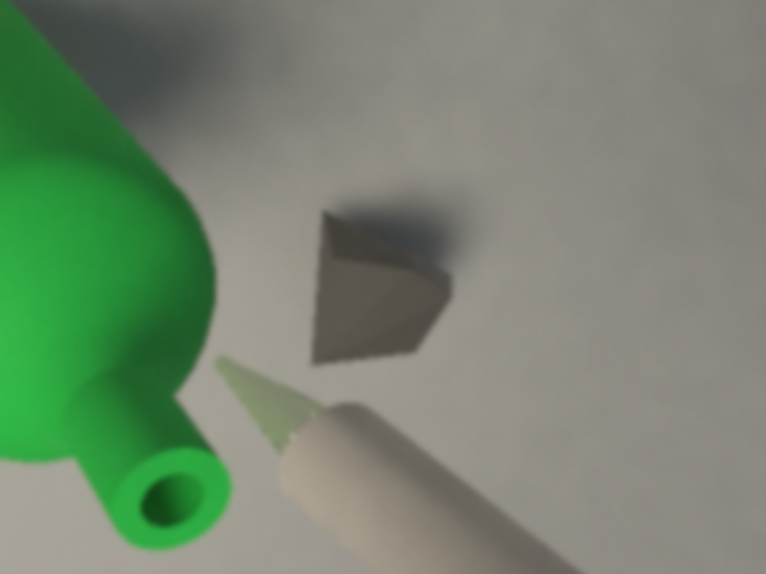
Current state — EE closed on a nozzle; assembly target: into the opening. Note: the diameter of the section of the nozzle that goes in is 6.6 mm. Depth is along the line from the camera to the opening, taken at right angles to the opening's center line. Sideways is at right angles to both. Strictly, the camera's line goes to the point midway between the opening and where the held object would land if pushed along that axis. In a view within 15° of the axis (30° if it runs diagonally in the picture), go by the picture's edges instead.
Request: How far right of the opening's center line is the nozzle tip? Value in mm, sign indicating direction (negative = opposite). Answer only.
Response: 11.8

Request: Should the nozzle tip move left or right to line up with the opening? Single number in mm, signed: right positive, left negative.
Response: -11.8

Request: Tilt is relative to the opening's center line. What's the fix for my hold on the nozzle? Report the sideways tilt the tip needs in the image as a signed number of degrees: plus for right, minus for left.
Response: 9°

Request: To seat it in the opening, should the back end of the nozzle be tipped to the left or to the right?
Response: left

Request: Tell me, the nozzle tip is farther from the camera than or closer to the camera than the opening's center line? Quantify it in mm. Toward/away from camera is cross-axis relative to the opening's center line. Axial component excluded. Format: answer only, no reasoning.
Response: Closer, 20.5 mm

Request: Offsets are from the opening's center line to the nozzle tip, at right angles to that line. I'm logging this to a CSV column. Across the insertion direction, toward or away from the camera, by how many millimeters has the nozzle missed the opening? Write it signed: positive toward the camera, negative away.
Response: 20.5
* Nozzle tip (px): (219, 360)
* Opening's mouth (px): (172, 500)
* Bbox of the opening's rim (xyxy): [139, 473, 204, 528]
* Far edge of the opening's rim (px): (187, 520)
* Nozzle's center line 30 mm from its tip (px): (433, 540)
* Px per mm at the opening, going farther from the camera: 7.0
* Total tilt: 10 degrees
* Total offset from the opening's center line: 23.7 mm
